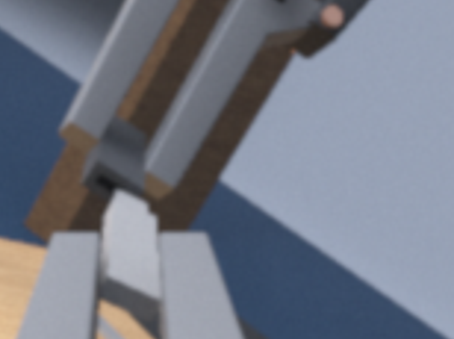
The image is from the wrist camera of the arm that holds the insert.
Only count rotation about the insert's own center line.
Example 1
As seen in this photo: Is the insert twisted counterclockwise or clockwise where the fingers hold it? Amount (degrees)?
clockwise, 25.8°
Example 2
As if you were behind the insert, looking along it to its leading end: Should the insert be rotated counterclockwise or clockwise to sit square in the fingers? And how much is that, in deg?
counterclockwise, 25.8°
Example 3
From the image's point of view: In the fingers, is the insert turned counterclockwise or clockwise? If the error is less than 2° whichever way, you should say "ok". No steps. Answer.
clockwise
